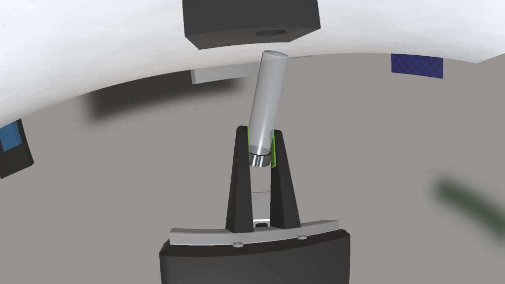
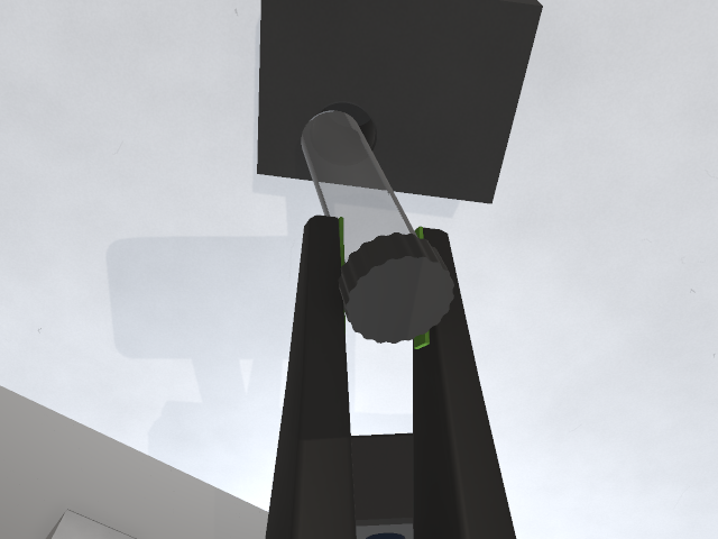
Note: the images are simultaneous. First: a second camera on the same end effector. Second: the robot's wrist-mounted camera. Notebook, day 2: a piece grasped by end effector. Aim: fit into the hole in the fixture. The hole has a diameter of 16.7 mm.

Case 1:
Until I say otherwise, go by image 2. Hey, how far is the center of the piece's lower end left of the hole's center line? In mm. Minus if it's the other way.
3.0
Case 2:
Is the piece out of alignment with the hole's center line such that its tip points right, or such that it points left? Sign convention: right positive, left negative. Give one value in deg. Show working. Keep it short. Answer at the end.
Tip at (330, 137)
50 mm back along its center line: (380, 253)
If it were straight, that would be at (303, 240)
The difference has a component of 78.4 px right
At about 5.55 px/mm, that's 78.4 / 5.55 = 14.1 mm
Its tail end leans asin(14.1 / 50) = 16° that way, so its tip points left
Answer: -16
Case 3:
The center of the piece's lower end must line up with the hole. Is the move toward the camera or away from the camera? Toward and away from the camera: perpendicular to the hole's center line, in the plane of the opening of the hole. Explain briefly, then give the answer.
Image 2: tip at (330, 137), hole at (343, 134)
Image 1: tip at (275, 53), hole at (270, 33)
Let g be the gap along the axis, d the offset away from image 2's camera, and s the offset to the right in image 2
s ≈ -3.0 mm
In image 2 it looks 1.5 mm out along the axis: 0.36 g + 0.93 d + 0.02 s = 1.5
In image 1 it looks 11.9 mm out along the axis: 0.98 g - 0.18 d - 0.07 s = 11.9
Solving: g = 11.4 mm, d = -2.7 mm
Answer: Away
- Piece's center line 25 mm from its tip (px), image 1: (267, 96)
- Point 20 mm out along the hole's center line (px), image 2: (336, 165)
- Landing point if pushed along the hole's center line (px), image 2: (334, 121)
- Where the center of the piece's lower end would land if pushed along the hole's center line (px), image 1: (274, 34)
